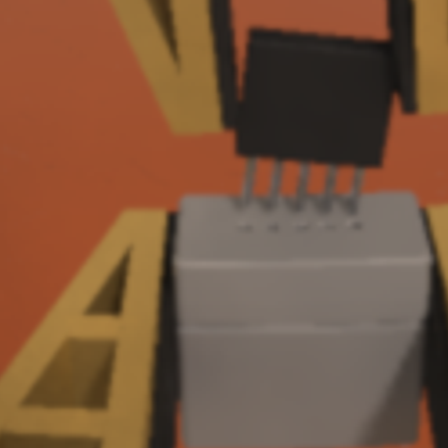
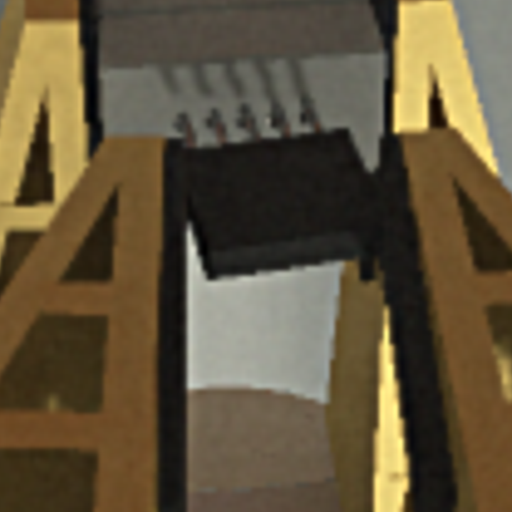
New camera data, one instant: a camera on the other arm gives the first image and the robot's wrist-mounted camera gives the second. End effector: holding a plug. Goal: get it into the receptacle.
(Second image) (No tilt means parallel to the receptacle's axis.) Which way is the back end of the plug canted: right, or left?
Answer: It's canted right.

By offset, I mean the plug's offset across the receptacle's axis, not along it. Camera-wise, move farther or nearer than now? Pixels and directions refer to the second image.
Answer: Farther

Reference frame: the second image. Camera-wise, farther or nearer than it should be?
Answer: Nearer

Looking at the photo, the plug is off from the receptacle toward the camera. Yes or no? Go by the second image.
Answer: Yes
